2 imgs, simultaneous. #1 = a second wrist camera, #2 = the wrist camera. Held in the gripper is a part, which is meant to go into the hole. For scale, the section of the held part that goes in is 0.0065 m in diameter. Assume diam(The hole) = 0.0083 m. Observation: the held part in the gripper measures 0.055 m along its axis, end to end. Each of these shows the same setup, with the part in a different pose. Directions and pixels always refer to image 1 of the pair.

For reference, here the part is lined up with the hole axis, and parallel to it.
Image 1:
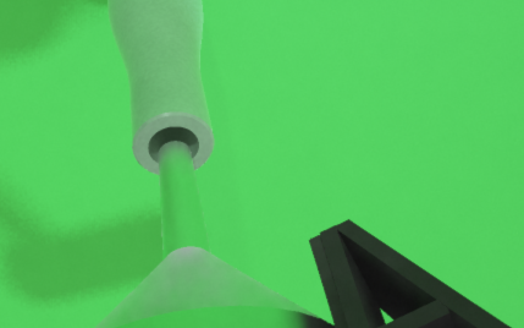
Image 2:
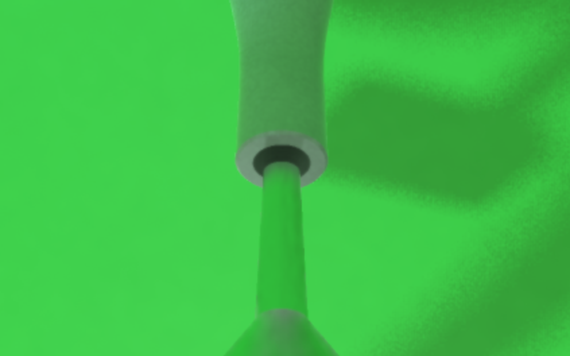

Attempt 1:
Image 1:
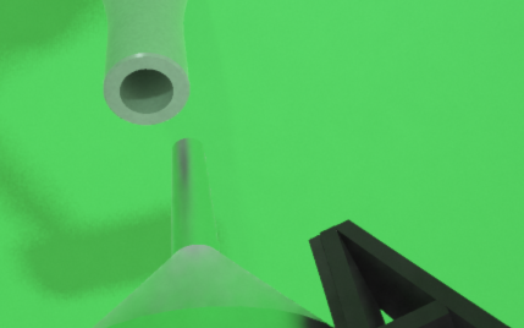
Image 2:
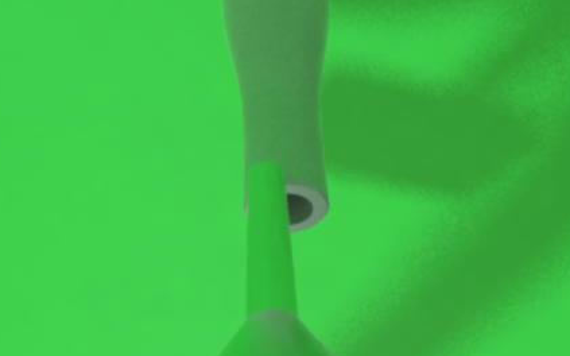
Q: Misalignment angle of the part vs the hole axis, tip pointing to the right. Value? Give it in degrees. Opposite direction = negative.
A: 0
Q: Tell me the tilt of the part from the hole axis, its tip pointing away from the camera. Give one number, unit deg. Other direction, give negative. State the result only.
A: 0
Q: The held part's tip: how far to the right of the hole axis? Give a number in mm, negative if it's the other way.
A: +5.9
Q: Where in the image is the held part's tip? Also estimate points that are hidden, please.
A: [187, 150]
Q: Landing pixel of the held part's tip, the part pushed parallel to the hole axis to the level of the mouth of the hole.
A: [187, 143]

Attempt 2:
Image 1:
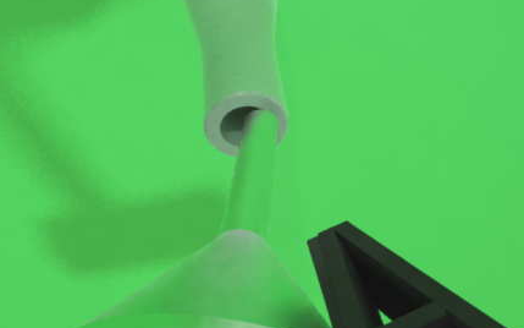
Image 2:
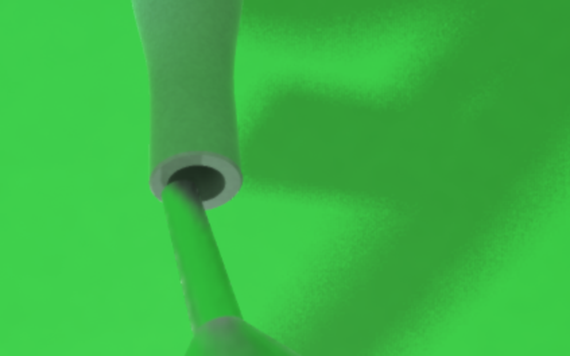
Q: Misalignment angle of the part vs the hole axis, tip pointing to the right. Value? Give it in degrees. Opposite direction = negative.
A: +11
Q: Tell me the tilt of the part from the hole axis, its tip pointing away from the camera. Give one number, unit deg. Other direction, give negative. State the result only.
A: -3
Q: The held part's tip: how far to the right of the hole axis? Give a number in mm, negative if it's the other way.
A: +2.4
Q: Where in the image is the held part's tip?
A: [261, 122]
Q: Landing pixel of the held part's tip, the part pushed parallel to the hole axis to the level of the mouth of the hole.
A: [261, 119]

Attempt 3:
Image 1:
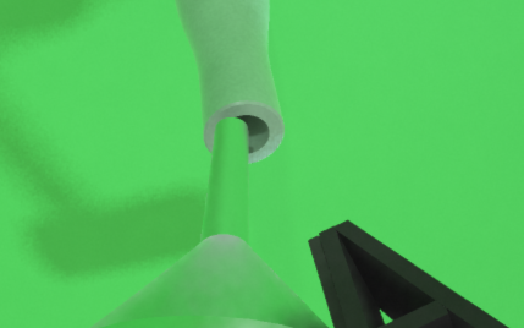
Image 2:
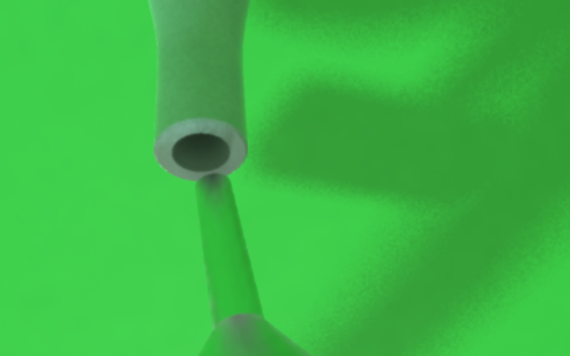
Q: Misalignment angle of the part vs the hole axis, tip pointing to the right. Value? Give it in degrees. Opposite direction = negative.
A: +7
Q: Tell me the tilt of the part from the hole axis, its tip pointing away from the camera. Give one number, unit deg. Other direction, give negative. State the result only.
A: -2
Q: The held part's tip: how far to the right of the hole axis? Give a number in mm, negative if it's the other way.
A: -1.9
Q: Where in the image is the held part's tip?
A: [231, 130]
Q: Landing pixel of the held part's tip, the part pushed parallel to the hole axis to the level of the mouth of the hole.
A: [230, 118]
